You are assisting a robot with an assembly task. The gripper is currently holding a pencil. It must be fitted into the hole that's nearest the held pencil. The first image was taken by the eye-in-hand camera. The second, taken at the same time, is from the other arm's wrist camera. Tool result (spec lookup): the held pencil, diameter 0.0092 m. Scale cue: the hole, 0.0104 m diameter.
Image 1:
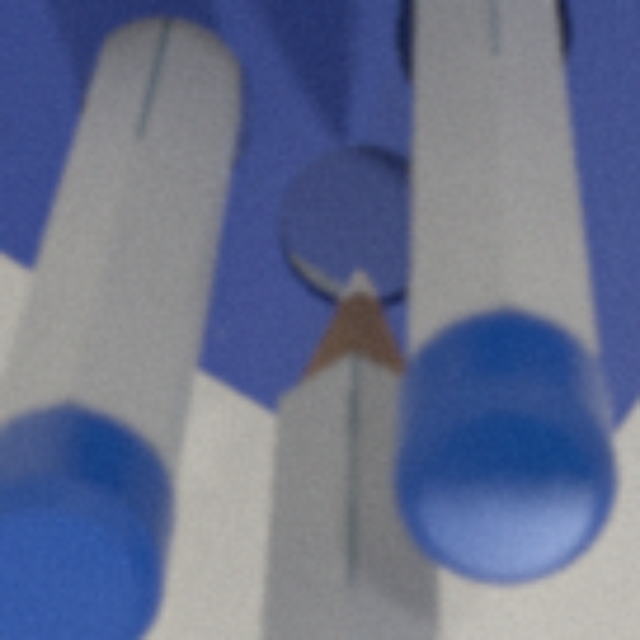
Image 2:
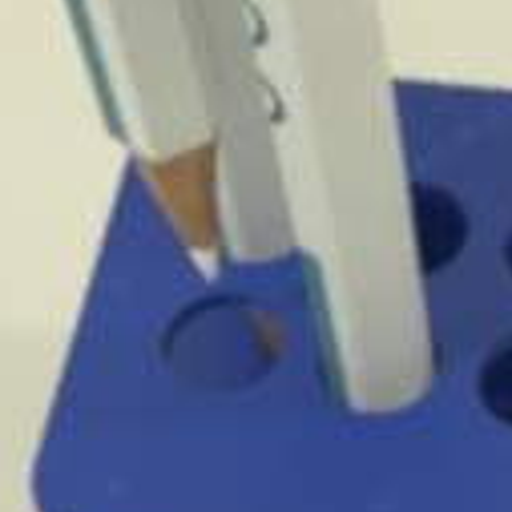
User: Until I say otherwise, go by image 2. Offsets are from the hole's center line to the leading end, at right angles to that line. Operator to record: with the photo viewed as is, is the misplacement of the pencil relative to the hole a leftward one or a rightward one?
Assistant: Rightward
